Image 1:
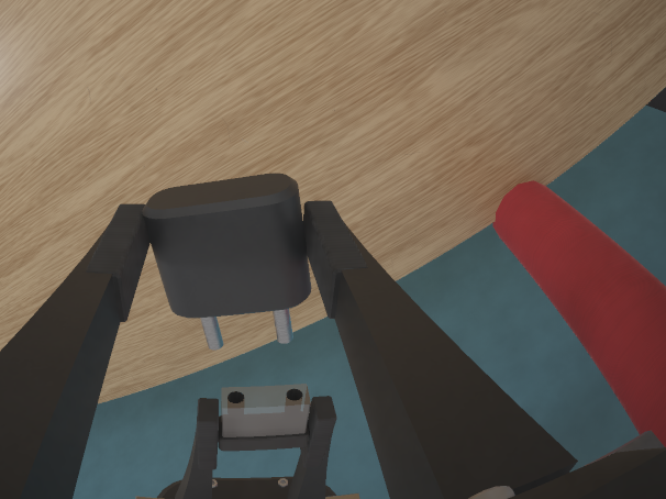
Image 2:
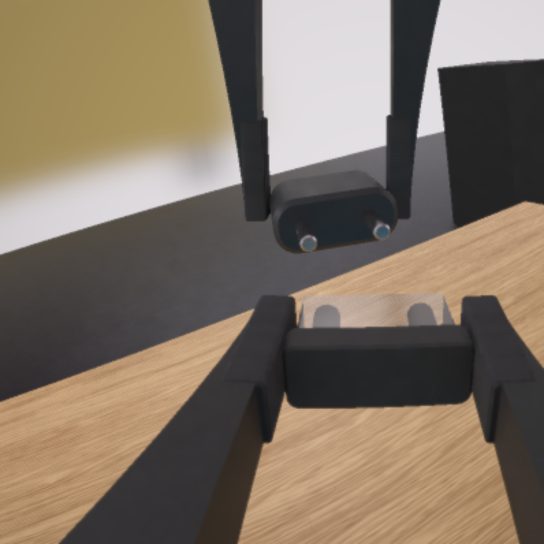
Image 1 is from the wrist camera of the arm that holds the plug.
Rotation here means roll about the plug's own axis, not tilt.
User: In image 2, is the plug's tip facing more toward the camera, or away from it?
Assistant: Toward
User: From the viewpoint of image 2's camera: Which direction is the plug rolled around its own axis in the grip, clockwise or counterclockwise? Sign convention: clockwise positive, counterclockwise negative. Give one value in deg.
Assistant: -6
